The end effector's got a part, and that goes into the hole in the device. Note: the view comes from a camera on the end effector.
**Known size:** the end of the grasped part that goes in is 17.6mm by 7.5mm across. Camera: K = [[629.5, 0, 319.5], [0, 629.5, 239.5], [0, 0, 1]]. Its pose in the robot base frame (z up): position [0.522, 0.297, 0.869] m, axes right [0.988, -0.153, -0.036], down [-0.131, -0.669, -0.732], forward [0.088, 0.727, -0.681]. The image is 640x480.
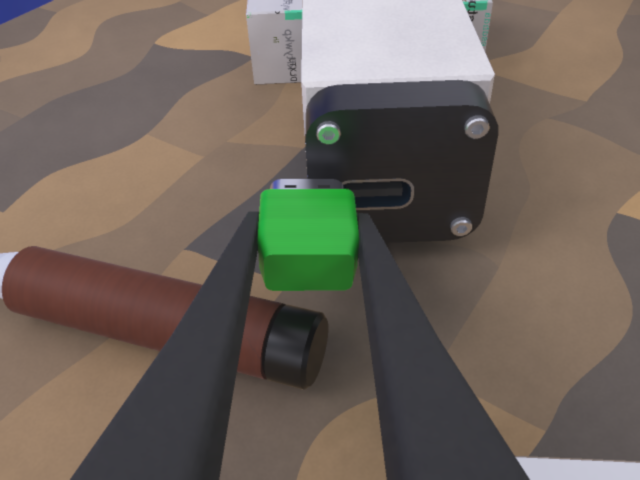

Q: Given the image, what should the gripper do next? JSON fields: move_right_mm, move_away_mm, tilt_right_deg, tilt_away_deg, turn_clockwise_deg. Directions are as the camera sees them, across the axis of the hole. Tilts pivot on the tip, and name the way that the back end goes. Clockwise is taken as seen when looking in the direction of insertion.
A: {"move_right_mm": 16.5, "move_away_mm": 5.4, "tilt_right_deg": -1, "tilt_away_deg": 2, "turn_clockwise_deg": -3}
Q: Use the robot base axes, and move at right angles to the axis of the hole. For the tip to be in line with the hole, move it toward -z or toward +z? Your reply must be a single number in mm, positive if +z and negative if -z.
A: -4.9
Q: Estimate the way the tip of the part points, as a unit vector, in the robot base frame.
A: [0.12, 0.99, -0.03]
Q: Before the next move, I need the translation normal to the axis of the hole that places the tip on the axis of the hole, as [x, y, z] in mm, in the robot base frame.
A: [16.5, -2.3, -4.9]
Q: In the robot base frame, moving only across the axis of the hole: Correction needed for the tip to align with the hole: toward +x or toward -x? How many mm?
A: +x, 16.5 mm
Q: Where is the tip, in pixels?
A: [306, 191]
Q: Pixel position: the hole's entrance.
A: [374, 194]
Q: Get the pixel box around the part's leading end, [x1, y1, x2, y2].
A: [269, 178, 344, 203]
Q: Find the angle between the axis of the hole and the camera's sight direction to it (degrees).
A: 39°
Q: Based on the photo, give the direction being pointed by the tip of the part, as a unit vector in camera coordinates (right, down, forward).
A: [-0.03, -0.66, 0.75]
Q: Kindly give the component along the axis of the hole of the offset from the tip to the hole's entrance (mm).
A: 3.7 mm
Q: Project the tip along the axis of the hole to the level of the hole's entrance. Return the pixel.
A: [306, 181]
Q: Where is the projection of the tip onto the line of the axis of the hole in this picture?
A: [375, 204]
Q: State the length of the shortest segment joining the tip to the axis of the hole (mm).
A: 17.4 mm
